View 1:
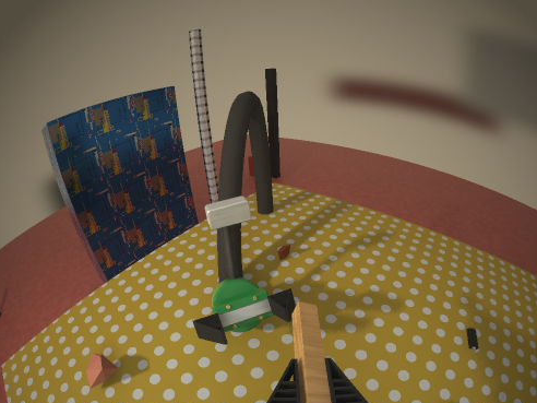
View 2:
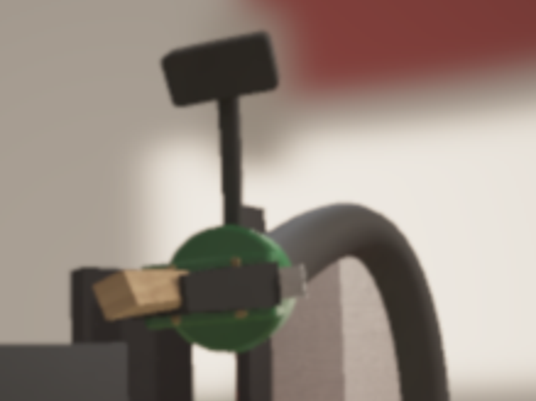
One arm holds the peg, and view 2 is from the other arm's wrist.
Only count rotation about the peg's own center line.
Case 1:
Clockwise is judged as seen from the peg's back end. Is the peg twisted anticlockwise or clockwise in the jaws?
clockwise

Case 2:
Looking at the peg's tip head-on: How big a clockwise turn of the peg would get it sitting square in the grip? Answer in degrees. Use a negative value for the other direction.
19
